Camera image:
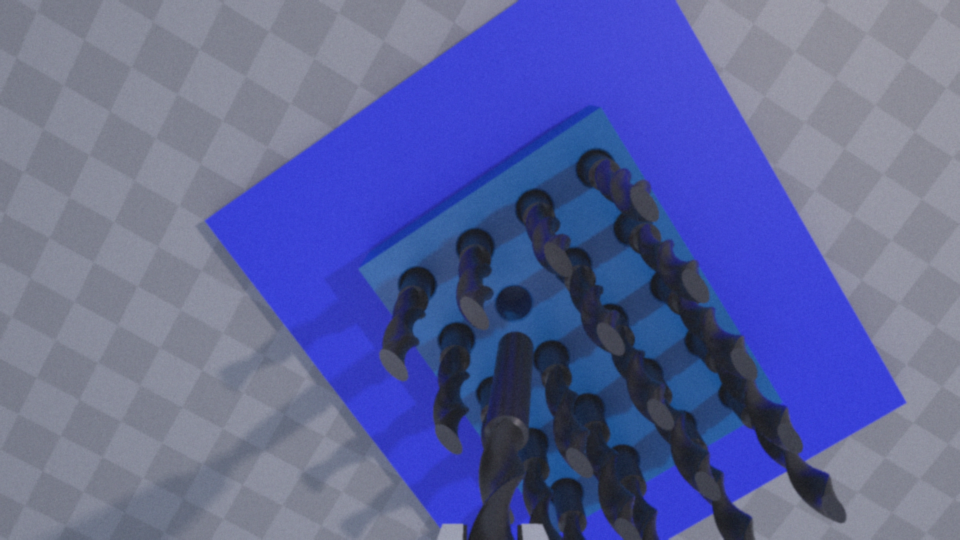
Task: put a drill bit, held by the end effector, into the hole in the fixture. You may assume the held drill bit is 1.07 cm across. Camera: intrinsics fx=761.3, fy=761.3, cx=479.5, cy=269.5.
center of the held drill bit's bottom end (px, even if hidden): [516, 345]
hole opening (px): [514, 303]
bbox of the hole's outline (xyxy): [495, 286, 532, 320]
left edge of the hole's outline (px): [496, 306]
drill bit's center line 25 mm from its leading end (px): [511, 388]
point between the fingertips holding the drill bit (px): [492, 533]
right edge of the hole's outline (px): [531, 300]
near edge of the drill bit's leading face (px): [513, 333]
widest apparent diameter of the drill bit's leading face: 29 px
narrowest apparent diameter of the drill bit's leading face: 25 px
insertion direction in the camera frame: [0.00, -0.24, 0.97]
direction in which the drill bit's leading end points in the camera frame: [0.09, -0.36, 0.93]
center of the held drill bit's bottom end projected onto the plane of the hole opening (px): [509, 298]

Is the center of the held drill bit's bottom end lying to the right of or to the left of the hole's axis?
left

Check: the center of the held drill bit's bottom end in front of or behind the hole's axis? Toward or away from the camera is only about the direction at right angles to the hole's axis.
in front

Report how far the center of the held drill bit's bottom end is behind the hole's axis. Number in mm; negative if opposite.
-2.2

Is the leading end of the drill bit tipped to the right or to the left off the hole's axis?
right

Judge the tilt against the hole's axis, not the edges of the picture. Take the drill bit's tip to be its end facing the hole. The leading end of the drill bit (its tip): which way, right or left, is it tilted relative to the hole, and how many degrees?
Right, 6.7°

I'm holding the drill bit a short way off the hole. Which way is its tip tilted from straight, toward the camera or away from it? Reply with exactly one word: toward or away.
toward

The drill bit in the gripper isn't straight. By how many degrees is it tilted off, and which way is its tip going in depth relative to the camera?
6.4°, tip toward the camera
